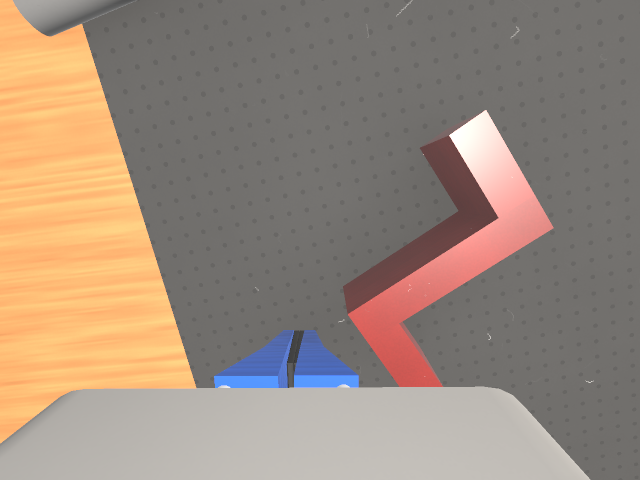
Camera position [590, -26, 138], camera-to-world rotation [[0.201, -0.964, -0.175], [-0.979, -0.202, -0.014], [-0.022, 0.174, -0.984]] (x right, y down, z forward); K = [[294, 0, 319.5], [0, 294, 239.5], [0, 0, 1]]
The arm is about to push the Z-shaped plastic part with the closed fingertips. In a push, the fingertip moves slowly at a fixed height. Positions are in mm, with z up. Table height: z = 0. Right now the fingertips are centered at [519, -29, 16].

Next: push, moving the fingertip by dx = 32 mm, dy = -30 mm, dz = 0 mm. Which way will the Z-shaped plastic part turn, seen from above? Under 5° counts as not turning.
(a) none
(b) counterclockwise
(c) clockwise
a

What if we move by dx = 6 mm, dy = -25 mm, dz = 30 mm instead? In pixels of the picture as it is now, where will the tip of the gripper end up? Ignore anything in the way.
[366, 389]

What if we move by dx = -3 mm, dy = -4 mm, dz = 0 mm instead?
[308, 353]

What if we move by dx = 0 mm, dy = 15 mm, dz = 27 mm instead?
[252, 377]

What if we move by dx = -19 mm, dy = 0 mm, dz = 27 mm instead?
[283, 430]

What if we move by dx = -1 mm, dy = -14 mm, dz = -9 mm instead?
[329, 342]

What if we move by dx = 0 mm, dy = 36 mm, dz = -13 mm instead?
[230, 317]
